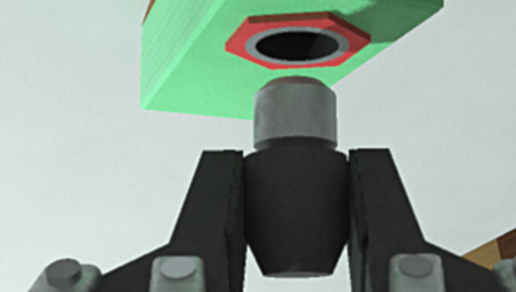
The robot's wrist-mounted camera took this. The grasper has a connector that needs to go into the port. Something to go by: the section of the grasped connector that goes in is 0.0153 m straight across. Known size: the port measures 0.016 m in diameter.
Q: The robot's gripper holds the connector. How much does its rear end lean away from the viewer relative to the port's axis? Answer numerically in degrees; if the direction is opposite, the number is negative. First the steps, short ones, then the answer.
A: If it were straight, the connector would be seen about 72° from end-on
It's seen about 71° from end-on
Its rear end leans 72 - 71 = 1° toward the viewer, so its leading end points away from the viewer
Answer: -1
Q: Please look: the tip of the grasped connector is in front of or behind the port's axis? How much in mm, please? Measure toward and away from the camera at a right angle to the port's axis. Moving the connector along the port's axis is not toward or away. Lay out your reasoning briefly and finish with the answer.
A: Leading end at [294, 85], port at [297, 46]
Gap along the axis ≈ 8.3 mm
Pushed straight in, it lands at [294, 42]
Its miss has a component of 4.0 px toward the viewer
Scale that way ≈ 1.96 px/mm
Offset = 4.0 / 1.96 = 2.0 mm
Answer: in front, 2.0 mm
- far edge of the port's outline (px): [297, 61]
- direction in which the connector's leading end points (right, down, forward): [-0.02, -0.98, 0.21]
